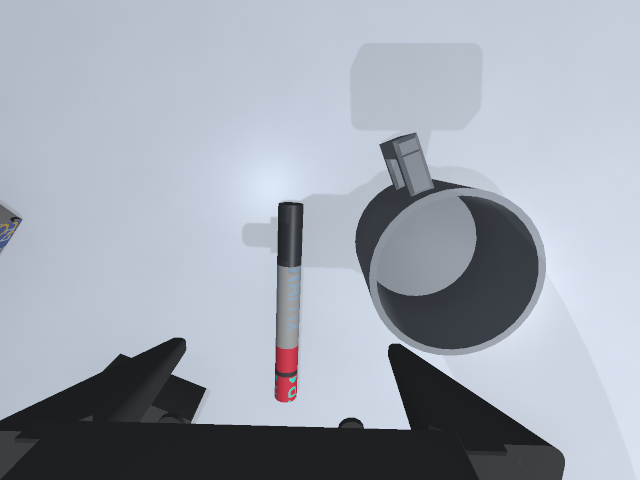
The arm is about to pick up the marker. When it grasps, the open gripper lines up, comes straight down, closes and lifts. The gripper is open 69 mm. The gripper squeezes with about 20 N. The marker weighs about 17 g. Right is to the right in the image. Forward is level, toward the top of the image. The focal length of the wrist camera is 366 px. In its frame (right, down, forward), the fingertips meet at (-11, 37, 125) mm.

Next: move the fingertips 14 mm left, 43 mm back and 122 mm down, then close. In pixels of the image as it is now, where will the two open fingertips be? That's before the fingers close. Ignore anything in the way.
(234, 312) and (334, 315)

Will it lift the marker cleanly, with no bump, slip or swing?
Yes

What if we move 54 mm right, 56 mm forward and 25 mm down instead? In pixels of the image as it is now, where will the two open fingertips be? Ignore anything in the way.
(342, 174) and (528, 180)

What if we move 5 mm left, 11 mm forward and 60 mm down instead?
(217, 264) and (357, 268)

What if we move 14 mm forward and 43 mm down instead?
(218, 267) and (372, 271)
